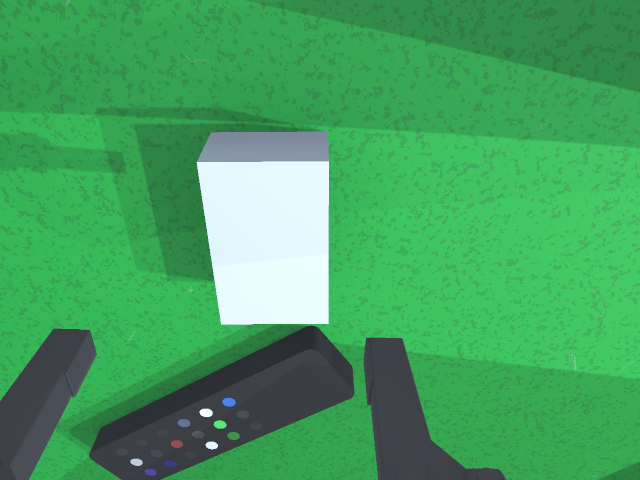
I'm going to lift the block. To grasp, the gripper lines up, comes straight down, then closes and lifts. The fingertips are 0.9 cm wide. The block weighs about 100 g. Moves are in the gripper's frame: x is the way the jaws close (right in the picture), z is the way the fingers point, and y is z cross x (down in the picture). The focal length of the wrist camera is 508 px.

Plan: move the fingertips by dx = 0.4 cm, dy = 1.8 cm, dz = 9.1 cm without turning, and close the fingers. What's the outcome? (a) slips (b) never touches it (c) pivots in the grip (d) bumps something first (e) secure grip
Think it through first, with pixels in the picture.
Open fingertips: (188, 224) and (354, 229)
Their height above the table: 0.8 cm
Way in: clear.
The fingers overlap it by 2.1 cm from their tips.
Width at the pads: 4.7 cm
Once gripped, the pads press on it head-on.
Weight: about 100 g
Center of mass: (272, 232), 0.2 cm horizontally from the middle of where it's gripped
The pads can hold that.
Answer: e

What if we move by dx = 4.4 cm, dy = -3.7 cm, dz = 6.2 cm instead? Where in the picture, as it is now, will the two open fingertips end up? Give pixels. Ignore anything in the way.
(273, 132) and (491, 139)

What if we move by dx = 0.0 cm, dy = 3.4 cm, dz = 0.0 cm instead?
(117, 424) and (355, 429)

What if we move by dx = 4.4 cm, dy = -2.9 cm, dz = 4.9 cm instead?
(271, 170) and (498, 177)
